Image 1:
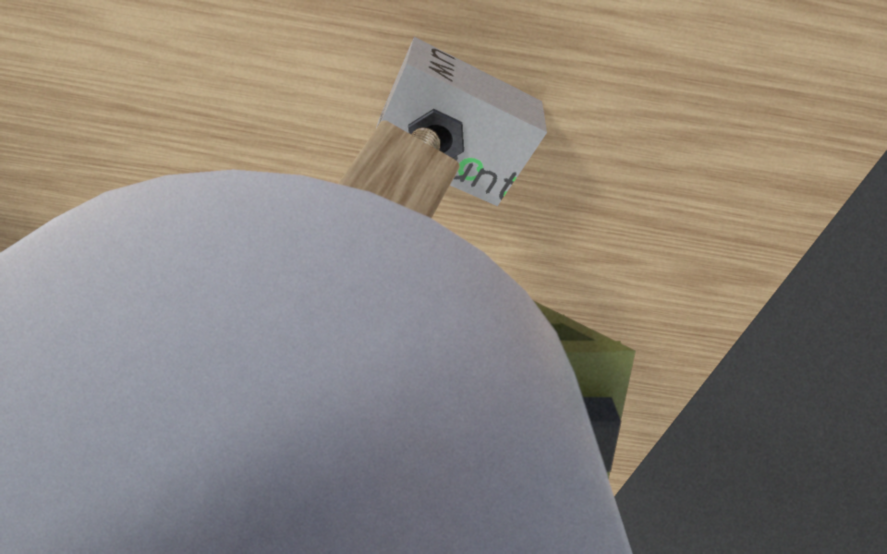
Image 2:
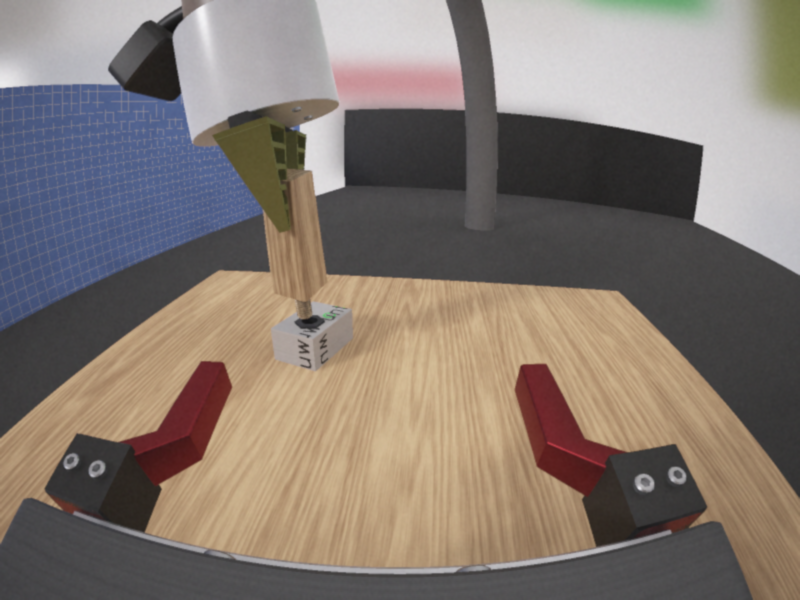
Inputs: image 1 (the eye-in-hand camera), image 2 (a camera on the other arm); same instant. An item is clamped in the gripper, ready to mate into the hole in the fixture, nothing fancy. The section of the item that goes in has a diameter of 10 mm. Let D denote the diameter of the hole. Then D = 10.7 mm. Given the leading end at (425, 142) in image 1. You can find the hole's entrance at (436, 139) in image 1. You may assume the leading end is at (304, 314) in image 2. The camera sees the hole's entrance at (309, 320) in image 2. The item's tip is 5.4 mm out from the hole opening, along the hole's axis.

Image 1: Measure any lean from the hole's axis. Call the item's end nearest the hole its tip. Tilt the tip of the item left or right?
Left
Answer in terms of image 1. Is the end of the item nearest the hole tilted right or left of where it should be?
right
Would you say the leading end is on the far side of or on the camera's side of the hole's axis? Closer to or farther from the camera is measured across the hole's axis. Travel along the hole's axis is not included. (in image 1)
camera's side
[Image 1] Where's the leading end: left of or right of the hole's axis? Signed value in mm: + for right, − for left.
-3
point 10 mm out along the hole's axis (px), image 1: (433, 155)
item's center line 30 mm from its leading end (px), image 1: (394, 191)
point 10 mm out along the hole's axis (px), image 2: (308, 306)
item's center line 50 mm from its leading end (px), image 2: (294, 242)
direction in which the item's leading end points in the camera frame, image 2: [0.00, 0.83, 0.56]
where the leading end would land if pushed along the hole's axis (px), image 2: (305, 322)
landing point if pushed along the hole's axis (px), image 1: (426, 133)
